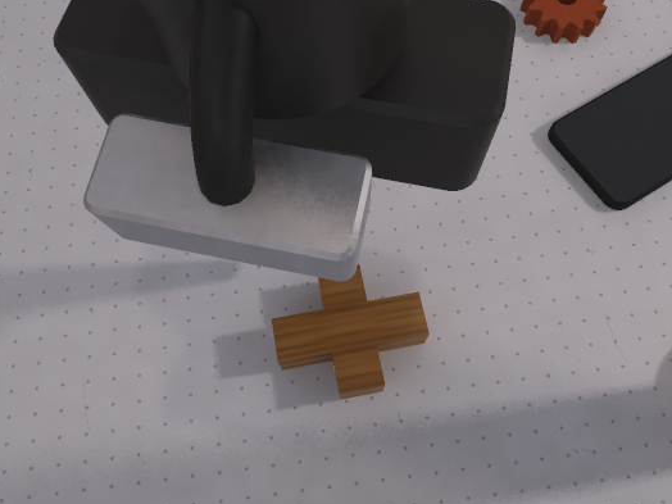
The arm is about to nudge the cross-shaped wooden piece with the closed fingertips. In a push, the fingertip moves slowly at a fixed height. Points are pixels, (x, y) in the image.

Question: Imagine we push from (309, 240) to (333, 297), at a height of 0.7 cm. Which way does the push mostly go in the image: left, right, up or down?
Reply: down

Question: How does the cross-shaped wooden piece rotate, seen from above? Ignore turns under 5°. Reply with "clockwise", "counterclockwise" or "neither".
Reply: neither
